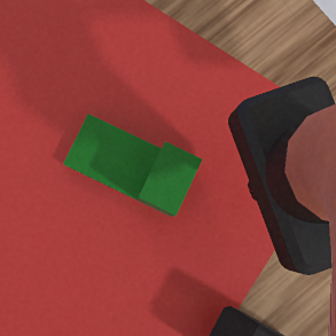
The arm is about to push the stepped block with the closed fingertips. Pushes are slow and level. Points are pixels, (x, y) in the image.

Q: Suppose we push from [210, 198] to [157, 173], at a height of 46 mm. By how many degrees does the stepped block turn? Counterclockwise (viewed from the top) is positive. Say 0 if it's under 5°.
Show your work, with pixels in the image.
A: In the image, it goes mostly left.
The center of mass is at [150, 173].
The push's line passes through the center of mass.
Pushing left, through the center of mass, slides it with almost no turn.
Answer: 0
